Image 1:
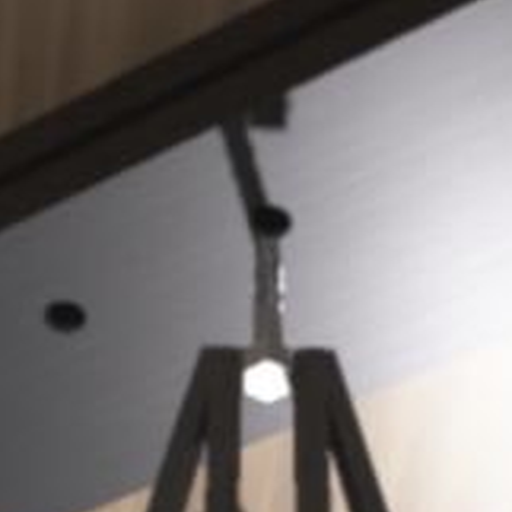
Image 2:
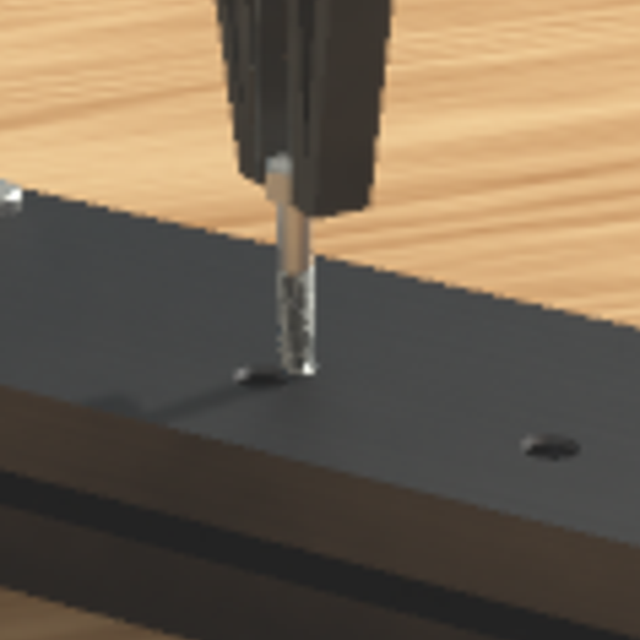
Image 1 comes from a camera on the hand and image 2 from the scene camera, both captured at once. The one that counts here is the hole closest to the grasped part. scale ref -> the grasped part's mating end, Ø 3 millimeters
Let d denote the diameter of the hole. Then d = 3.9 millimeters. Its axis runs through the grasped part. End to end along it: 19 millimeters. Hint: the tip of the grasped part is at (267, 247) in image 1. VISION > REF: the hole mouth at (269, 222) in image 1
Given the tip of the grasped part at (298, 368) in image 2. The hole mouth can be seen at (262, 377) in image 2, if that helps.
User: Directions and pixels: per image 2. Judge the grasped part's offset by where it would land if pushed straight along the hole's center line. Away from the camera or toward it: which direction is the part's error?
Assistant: Away from the camera.
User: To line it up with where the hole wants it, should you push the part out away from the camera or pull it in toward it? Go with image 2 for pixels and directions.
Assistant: Pull in
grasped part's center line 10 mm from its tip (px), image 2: (295, 259)
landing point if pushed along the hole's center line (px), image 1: (267, 246)
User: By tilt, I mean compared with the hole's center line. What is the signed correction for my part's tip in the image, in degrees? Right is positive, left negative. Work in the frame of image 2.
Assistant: -3°
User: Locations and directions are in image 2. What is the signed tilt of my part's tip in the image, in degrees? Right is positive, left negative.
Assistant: 3°
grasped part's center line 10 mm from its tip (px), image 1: (267, 315)
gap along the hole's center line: 0.2 mm
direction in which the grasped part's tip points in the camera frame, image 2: [0.06, 0.93, 0.36]
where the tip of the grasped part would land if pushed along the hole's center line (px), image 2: (298, 371)
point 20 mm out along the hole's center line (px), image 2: (269, 154)
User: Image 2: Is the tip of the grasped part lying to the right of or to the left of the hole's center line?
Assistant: right
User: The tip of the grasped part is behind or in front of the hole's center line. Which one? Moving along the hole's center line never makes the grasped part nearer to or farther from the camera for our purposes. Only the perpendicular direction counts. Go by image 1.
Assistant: behind
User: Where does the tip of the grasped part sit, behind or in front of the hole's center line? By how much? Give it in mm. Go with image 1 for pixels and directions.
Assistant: 3.3 mm behind
